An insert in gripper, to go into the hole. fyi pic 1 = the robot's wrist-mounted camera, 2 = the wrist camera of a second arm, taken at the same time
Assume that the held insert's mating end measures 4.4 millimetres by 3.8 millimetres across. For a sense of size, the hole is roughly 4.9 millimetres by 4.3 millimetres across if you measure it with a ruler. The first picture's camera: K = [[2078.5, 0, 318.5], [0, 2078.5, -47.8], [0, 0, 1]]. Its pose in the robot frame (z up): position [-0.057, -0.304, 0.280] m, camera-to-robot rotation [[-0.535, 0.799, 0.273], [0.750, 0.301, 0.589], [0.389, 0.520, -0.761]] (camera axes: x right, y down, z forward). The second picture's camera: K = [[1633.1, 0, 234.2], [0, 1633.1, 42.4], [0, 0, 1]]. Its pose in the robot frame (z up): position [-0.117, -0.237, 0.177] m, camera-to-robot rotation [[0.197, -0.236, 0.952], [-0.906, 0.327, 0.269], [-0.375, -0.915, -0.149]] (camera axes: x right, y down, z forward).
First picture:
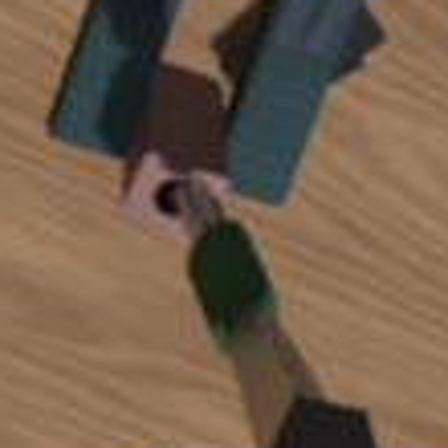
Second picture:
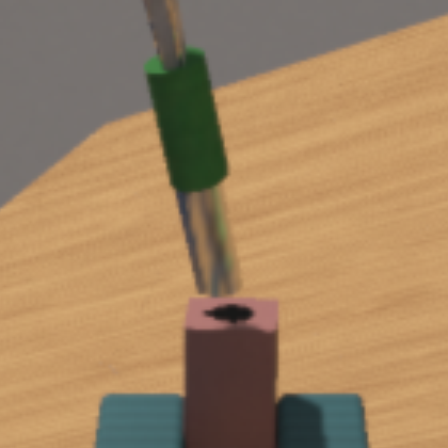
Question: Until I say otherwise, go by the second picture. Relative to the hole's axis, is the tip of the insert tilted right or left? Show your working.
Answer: Tip at (224, 288)
20 mm back along its center line: (180, 89)
If it were straight, that would be at (225, 83)
The difference has a component of 44.3 px left
At about 11.01 px/mm, that's 44.3 / 11.01 = 4.0 mm
Its back end leans asin(4.0 / 20) = 12° that way, so its tip points right
=> Right
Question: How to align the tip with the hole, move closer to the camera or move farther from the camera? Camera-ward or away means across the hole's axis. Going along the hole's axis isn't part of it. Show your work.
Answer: The second picture: tip at (224, 288), hole at (232, 313)
The first picture: tip at (191, 193), hole at (174, 197)
Let g be the gap along the axis, d the offset away from the second picture's camera, and s the offset to the right in the second picture
s ≈ -0.7 mm
In the second picture it looks 2.3 mm out along the axis: 0.92 g + 0.4 d = 2.3
In the first picture it looks -0.4 mm out along the axis: 0.47 g + 0.83 d - 0.3 s = -0.4
Solving: g = 3.7 mm, d = -2.9 mm
=> Farther
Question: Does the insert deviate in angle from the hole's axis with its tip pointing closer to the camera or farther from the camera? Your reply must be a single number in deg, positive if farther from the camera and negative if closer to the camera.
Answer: +2
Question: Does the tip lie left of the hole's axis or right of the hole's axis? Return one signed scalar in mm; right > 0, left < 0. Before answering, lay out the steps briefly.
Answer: Tip at (224, 288), hole at (232, 313)
Gap along the axis ≈ 3.7 mm
Pushed straight in, it lands at (224, 325)
Its miss has a component of 7.6 px left
Scale that way ≈ 10.49 px/mm
Offset = 7.6 / 10.49 = 0.7 mm
=> -0.7
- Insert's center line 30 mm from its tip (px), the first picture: (266, 369)
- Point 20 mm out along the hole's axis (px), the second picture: (233, 113)
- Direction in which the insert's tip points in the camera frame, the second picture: [0.20, 0.94, 0.27]
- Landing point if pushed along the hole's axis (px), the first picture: (191, 176)
